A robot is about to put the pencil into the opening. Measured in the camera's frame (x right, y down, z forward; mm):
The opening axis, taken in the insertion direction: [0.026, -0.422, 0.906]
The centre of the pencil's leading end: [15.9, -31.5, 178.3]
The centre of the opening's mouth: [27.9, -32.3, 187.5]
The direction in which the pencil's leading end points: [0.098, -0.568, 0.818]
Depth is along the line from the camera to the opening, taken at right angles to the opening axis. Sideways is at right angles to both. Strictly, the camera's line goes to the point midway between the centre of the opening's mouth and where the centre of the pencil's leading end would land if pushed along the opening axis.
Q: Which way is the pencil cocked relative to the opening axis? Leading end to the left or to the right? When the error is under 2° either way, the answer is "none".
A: right
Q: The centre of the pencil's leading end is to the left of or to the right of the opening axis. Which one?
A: left
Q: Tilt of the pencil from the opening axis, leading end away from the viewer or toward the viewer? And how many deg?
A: 8° toward
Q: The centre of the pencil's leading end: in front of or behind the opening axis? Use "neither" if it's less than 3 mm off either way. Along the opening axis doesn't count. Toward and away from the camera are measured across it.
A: in front
